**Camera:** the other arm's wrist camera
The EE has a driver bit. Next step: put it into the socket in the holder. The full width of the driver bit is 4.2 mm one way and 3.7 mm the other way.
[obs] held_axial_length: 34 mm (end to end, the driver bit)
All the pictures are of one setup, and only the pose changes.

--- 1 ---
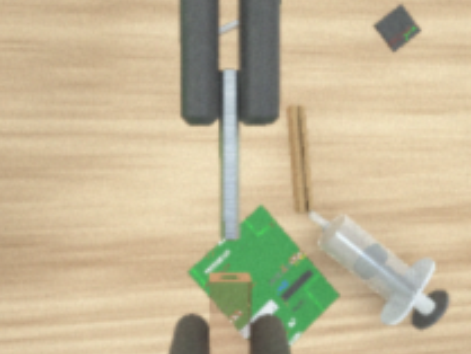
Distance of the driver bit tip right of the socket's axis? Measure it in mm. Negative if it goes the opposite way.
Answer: 0.0
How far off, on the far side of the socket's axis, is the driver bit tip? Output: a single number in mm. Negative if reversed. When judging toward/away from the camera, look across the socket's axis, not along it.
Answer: -0.2
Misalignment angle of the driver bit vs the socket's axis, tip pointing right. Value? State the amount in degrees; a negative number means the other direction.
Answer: 0.0
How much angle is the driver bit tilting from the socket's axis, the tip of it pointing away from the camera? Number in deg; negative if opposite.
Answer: 0.0
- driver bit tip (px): (229, 238)
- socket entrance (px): (229, 277)
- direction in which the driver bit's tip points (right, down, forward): [0.00, 0.99, 0.15]

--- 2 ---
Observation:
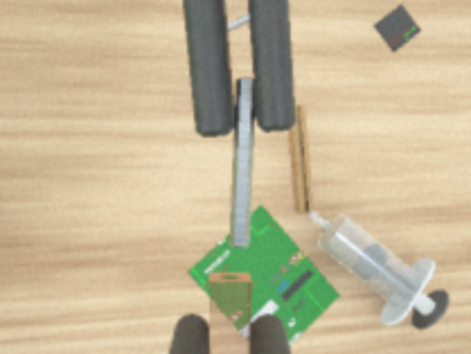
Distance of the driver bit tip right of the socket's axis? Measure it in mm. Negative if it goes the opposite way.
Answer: +2.0
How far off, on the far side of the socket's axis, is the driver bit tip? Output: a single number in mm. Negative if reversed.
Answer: +0.1
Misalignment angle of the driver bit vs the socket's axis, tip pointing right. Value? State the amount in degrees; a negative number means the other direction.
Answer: -2.5
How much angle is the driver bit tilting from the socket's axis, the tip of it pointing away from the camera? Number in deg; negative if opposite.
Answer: -0.2
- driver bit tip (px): (239, 245)
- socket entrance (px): (229, 277)
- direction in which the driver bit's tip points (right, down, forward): [-0.04, 0.99, 0.14]

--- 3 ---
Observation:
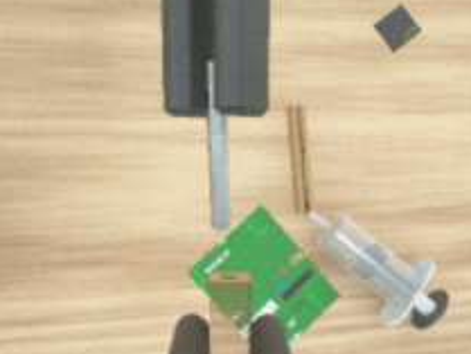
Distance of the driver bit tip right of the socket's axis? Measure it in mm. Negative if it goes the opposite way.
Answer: -1.8
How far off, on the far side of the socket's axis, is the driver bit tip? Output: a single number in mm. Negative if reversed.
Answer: +2.3
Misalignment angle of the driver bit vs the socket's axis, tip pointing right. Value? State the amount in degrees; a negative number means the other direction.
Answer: +2.1
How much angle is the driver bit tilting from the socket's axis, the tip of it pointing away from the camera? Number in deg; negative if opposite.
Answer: +2.5
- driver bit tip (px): (221, 228)
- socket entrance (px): (229, 277)
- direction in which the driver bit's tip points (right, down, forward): [0.04, 0.98, 0.19]

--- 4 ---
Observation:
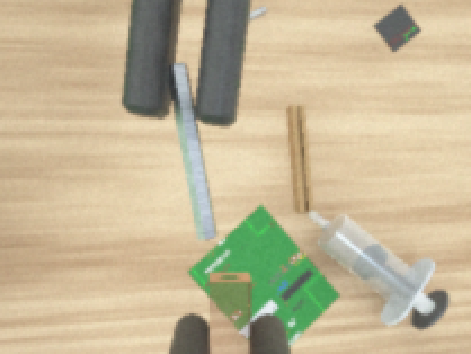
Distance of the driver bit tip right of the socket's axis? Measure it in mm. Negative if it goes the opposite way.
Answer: -4.5
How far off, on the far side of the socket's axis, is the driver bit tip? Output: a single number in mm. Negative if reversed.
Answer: -4.9
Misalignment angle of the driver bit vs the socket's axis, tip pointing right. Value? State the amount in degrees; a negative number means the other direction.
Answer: +9.7
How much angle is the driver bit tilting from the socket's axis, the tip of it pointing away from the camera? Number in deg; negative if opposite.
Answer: +0.7
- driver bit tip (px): (207, 238)
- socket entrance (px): (229, 277)
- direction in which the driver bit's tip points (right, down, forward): [0.17, 0.97, 0.16]

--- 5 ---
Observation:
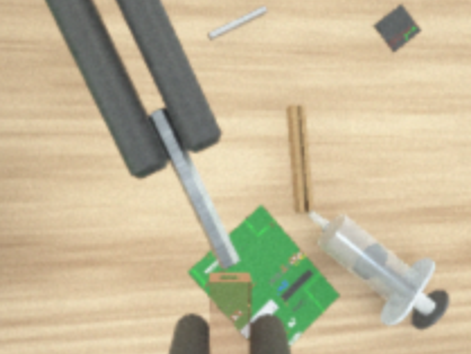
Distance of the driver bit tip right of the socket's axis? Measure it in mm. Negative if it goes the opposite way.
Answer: +0.1
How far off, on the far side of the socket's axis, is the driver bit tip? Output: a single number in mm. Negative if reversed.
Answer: -3.5
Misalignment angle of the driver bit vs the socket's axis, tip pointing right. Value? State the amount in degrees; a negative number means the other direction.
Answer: +24.9
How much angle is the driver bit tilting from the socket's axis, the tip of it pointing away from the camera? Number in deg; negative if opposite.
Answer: -0.4
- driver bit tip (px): (230, 265)
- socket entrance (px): (229, 277)
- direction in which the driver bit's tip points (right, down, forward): [0.42, 0.90, 0.13]

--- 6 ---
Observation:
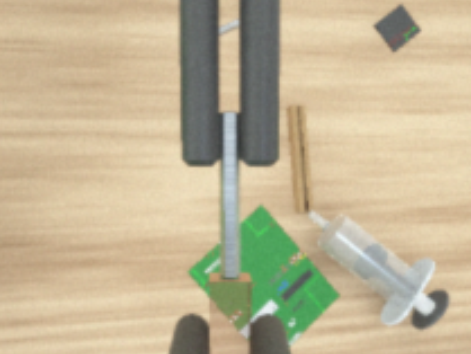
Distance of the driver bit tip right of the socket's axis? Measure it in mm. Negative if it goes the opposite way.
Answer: 0.0
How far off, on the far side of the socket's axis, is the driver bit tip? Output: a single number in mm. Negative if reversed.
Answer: 0.0
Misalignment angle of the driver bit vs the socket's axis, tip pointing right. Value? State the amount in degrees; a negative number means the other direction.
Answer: 0.0
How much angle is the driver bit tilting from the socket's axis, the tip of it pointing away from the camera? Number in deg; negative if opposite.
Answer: 0.0
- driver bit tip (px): (229, 276)
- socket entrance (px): (229, 277)
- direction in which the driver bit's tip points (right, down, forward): [0.00, 0.99, 0.15]

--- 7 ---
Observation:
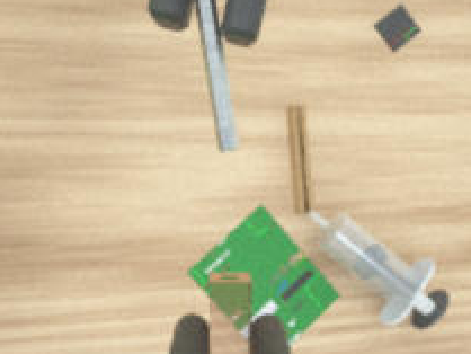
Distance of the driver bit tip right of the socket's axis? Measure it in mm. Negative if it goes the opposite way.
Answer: -0.1
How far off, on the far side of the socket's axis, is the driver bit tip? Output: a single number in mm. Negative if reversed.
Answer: +2.0
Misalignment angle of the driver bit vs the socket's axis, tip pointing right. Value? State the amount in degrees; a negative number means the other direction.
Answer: +9.1
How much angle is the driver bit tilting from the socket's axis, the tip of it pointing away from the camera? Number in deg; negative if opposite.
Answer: +0.7
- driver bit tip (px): (229, 150)
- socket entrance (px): (229, 277)
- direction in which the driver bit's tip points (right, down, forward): [0.16, 0.97, 0.16]

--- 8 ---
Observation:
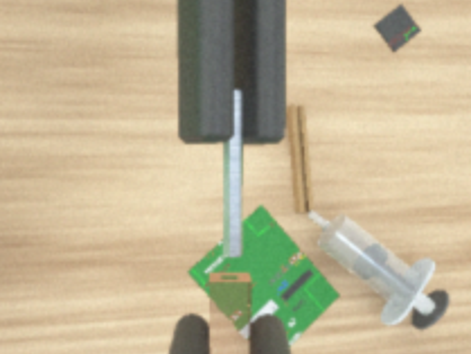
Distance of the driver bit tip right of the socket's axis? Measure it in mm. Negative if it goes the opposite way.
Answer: +0.6
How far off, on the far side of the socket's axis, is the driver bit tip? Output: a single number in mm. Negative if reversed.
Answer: +0.9
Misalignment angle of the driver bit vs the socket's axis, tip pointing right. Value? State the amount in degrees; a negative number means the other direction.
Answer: -0.1
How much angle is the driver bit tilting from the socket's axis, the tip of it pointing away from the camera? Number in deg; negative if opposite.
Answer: +3.1
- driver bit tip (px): (232, 255)
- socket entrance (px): (229, 277)
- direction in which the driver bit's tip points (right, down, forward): [0.00, 0.98, 0.20]
